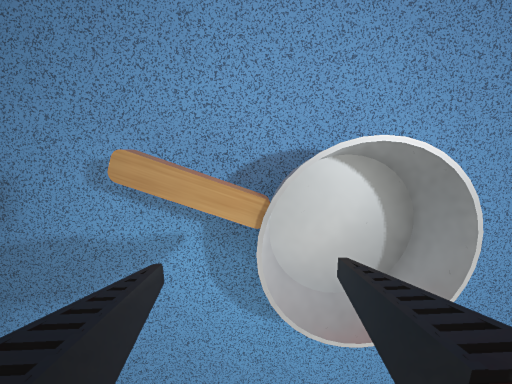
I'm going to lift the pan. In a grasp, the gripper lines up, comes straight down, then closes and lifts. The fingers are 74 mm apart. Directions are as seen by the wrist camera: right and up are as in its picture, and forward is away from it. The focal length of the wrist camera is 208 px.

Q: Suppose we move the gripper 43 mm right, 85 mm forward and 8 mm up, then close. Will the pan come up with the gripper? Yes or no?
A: No

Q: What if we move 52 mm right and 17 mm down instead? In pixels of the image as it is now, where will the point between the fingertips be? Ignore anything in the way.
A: (373, 309)

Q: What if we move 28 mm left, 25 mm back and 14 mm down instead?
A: (158, 346)

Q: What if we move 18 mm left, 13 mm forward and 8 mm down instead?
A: (215, 276)

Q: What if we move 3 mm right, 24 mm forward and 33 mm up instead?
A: (257, 193)
